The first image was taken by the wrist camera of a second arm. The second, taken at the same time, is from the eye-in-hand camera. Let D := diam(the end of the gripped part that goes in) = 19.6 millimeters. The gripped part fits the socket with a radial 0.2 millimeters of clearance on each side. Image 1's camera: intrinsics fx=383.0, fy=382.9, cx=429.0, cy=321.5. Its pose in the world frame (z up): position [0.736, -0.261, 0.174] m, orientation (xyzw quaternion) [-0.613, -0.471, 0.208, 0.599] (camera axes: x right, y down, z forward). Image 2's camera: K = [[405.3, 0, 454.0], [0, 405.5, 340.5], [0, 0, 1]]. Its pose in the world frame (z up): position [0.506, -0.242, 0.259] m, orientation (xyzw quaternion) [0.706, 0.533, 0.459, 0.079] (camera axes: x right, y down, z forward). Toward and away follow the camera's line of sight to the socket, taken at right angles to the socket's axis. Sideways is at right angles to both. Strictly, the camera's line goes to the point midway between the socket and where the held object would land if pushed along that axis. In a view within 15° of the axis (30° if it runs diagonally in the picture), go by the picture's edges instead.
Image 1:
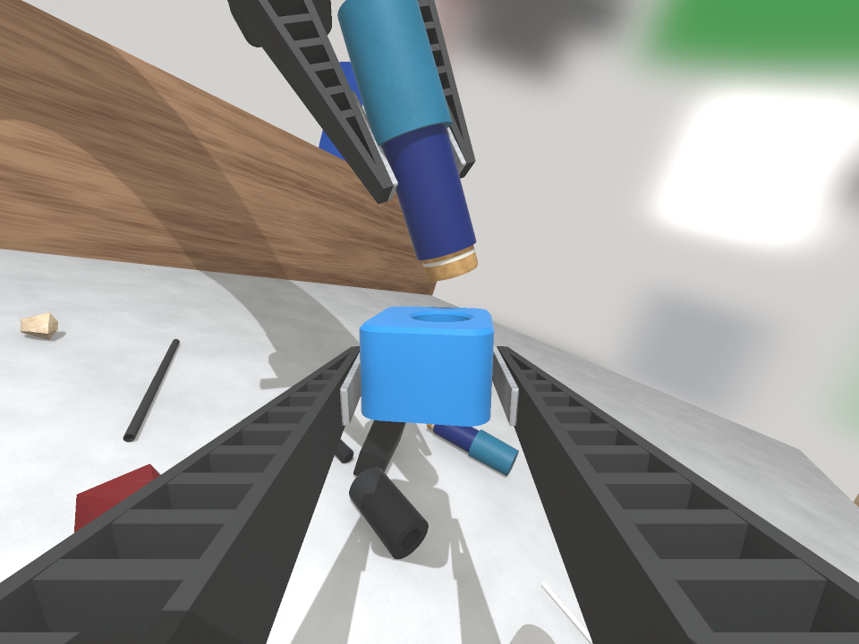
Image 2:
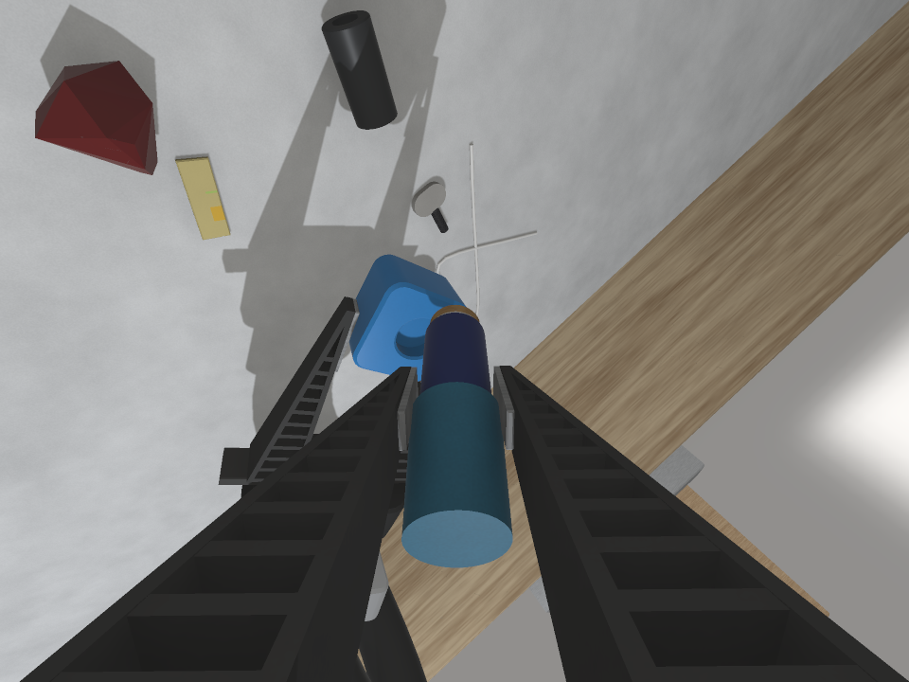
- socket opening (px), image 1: (441, 316)
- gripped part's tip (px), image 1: (452, 272)
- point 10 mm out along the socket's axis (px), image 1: (441, 286)
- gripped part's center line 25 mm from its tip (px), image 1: (433, 205)
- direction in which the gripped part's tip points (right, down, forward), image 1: [0.29, 0.91, 0.30]
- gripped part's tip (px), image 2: (454, 325)
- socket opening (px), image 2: (419, 339)
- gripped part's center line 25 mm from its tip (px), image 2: (455, 366)
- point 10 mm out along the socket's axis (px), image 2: (425, 353)
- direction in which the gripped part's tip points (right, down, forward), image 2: [0.00, -0.59, 0.81]
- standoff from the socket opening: 13.6 mm
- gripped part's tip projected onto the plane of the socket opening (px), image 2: (444, 307)
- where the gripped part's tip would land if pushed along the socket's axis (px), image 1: (452, 308)
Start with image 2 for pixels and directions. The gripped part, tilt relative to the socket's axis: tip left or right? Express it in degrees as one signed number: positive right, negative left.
17
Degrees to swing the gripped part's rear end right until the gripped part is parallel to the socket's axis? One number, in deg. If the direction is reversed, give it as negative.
17
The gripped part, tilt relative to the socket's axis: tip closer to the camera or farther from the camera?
farther
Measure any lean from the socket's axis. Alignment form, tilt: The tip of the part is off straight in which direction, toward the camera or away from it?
The tip is off straight by 8° away from the camera.
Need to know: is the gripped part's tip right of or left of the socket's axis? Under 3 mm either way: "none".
right
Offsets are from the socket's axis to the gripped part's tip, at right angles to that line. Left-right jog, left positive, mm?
15.6 mm
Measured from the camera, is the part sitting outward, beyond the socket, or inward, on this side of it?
Inward
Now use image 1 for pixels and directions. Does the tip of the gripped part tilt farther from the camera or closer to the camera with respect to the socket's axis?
farther
